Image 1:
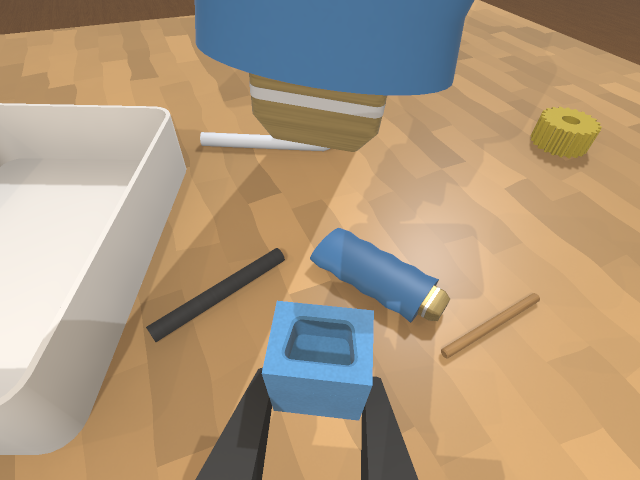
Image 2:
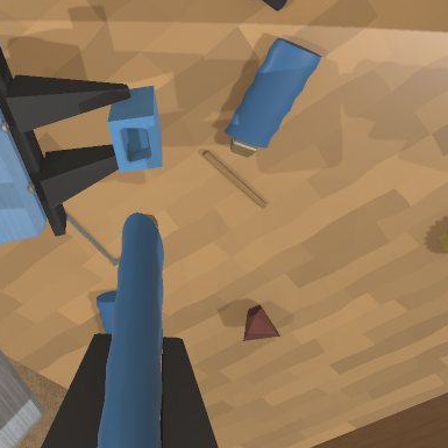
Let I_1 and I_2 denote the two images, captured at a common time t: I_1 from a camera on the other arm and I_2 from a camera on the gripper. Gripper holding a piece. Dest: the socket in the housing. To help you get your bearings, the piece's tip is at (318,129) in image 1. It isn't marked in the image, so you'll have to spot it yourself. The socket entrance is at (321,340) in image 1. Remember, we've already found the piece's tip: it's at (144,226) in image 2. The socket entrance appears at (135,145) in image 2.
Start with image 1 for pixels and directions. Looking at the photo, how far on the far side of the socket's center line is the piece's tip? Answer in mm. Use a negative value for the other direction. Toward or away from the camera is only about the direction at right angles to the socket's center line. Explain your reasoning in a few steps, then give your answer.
Image 1: tip at (318,129), socket at (321,340)
Image 2: tip at (144,226), socket at (135,145)
Let g be the gap along the axis, d the offset away from image 1's camera, and s the offset to the right in image 1
s ≈ -1.3 mm
In image 1 it looks 28.5 mm out along the axis: 0.41 g + 0.91 d + 0.02 s = 28.5
In image 2 it looks 26.1 mm out along the axis: 0.5 g - 0.29 d + 0.81 s = 26.1
Solving: g = 57.5 mm, d = 5.5 mm
Answer: 5.5

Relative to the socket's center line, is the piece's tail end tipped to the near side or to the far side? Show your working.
Tip at (318,129)
10 mm back along its center line: (323,57)
If it were straight, that would be at (318,56)
The difference has a component of 1.5 px to the near side
At about 3.94 px/mm, that's 1.5 / 3.94 = 0.4 mm
Its tail end leans asin(0.4 / 10) = 2° that way, so its tip points to the far side
Answer: near side

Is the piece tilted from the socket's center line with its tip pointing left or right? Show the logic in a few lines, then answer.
Tip at (318,129)
10 mm back along its center line: (323,57)
If it were straight, that would be at (318,56)
The difference has a component of 5.1 px right
At about 8.46 px/mm, that's 5.1 / 8.46 = 0.6 mm
Its tail end leans asin(0.6 / 10) = 3° that way, so its tip points left
Answer: left

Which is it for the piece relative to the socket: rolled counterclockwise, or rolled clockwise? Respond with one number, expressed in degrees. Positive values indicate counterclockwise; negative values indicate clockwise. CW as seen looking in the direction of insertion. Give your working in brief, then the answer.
Across its tip, its midline runs from (276,122) to (360,136)
Matched to the socket, that would run from (276,123) to (360,134)
So it's rolled about 3° clockwise
Answer: -3

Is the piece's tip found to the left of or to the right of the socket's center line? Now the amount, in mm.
left, 1.3 mm

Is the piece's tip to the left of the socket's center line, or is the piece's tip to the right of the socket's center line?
left

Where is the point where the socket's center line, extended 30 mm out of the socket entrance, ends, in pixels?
(323,273)

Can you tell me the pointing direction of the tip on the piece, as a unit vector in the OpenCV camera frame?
[-0.08, 0.59, 0.80]

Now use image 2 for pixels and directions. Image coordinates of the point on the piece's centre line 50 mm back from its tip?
(135,379)

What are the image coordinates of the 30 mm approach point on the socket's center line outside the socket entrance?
(132,184)

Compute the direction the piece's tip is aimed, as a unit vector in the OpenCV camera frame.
[0.04, -0.61, 0.79]

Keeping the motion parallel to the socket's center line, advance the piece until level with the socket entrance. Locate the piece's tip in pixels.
(147,139)

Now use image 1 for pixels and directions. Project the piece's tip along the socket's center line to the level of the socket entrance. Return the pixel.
(316,319)

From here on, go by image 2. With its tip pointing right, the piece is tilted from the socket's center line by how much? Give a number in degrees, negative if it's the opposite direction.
1
